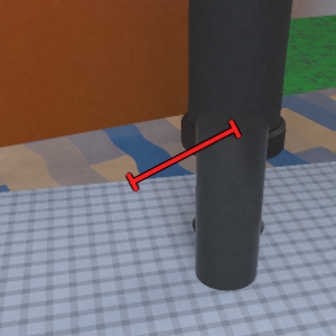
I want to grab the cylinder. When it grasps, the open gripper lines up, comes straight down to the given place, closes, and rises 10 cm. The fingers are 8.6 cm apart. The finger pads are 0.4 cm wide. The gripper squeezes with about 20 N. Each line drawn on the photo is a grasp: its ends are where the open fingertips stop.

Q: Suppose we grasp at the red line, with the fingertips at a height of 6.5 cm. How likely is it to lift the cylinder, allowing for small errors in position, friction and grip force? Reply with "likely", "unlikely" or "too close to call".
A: unlikely
